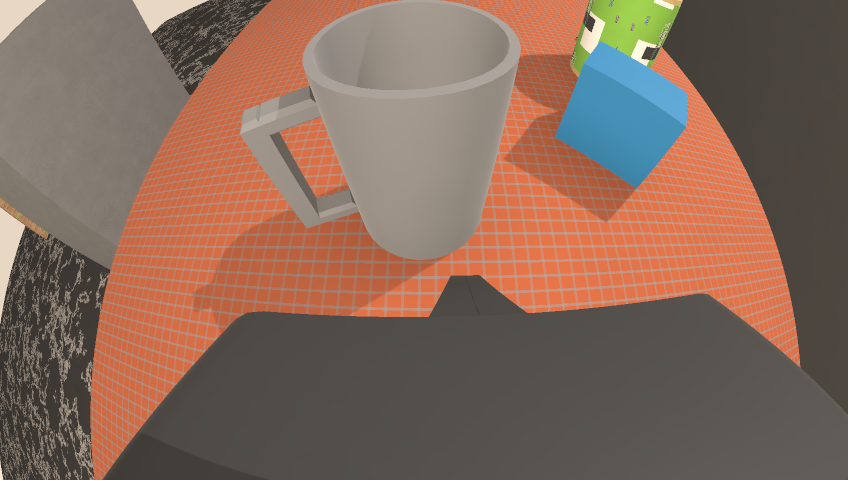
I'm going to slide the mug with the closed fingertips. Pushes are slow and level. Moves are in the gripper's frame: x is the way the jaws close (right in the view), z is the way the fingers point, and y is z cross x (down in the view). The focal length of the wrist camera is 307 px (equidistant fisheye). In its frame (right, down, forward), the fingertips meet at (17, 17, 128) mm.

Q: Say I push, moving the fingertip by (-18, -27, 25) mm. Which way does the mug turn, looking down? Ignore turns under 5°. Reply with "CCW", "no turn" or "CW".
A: no turn

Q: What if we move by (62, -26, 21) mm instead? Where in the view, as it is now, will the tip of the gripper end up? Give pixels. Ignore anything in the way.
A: (583, 210)

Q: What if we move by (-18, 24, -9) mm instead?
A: (422, 339)

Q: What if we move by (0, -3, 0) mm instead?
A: (464, 274)

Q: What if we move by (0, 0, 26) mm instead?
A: (459, 257)

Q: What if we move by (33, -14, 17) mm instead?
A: (530, 235)

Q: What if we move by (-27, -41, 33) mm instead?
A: (403, 175)

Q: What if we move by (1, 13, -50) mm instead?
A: (481, 388)

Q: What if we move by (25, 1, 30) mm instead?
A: (506, 254)
